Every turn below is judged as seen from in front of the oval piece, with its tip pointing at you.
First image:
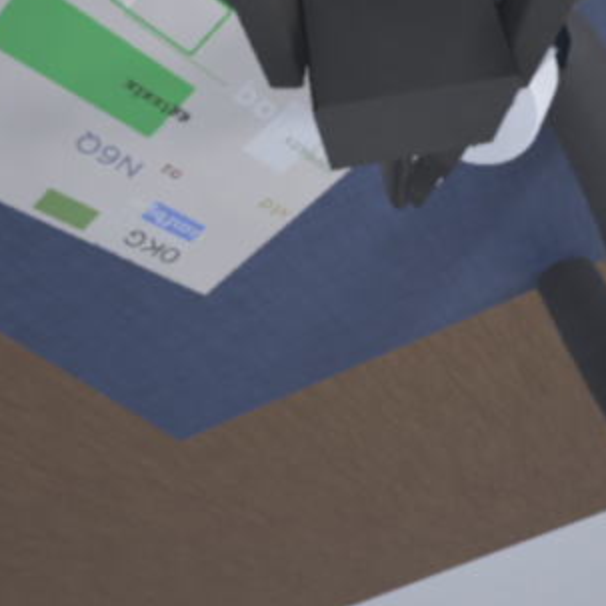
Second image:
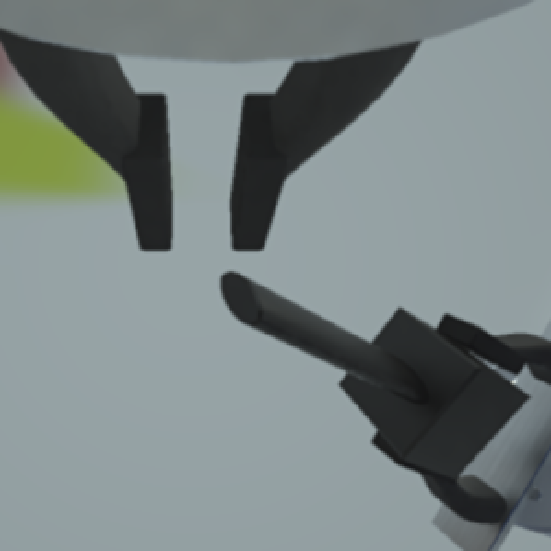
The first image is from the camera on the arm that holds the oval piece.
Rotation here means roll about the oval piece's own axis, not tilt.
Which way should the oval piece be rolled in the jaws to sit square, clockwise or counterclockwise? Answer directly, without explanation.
Counterclockwise
